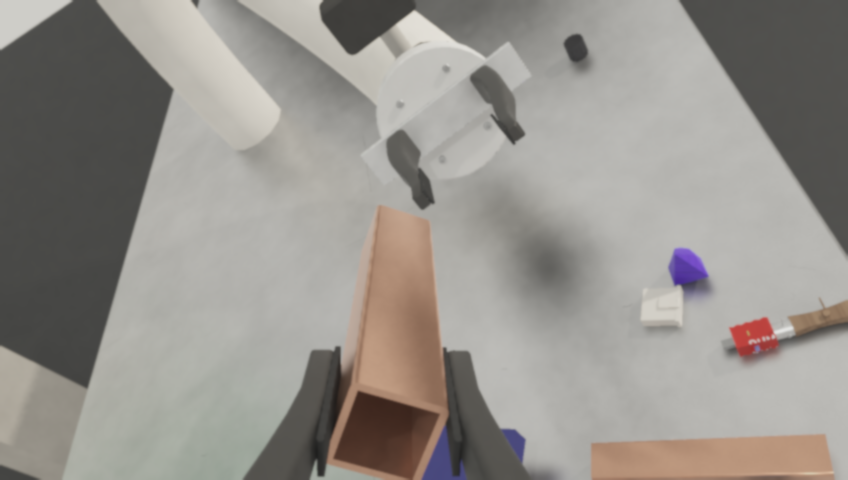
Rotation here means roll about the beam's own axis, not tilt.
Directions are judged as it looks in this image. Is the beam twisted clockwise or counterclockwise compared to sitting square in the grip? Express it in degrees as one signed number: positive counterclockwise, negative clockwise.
-17.6
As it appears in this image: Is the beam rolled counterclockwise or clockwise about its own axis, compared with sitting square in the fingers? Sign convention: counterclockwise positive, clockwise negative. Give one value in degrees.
-17.6
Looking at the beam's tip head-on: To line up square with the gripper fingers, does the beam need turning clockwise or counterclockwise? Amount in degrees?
Clockwise, 17.6 degrees
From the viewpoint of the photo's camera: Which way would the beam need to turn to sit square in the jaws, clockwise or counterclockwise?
Counterclockwise
